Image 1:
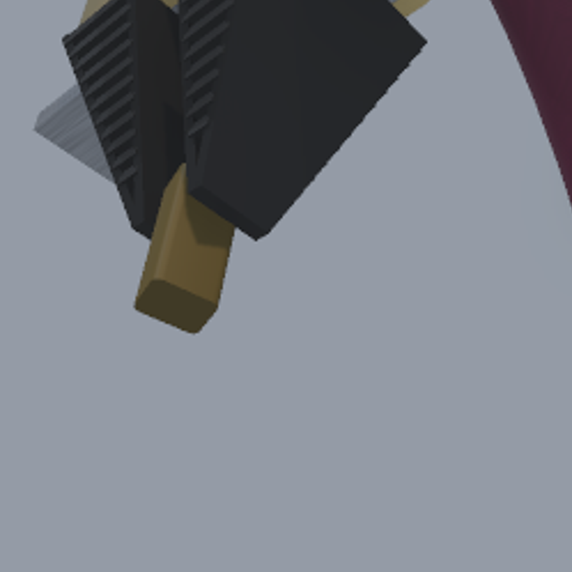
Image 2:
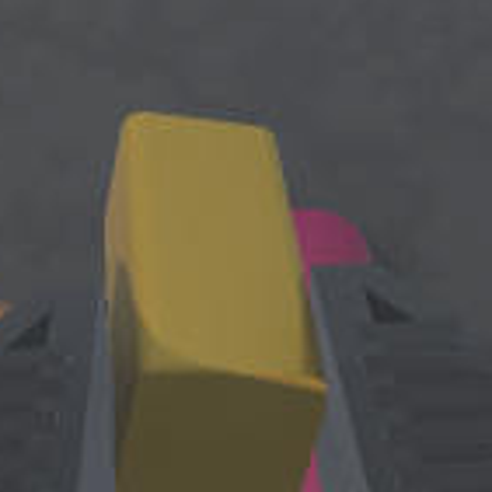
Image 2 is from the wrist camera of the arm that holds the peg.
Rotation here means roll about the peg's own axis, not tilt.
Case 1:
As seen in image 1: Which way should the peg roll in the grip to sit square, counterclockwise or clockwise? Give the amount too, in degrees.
Clockwise, 14°

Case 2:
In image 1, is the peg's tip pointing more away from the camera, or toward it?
Toward

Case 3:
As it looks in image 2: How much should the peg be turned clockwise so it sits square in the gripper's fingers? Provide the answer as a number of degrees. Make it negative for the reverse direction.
-14

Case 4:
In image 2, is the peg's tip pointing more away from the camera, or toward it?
Away

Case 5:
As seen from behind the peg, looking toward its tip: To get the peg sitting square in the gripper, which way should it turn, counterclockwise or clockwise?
Counterclockwise
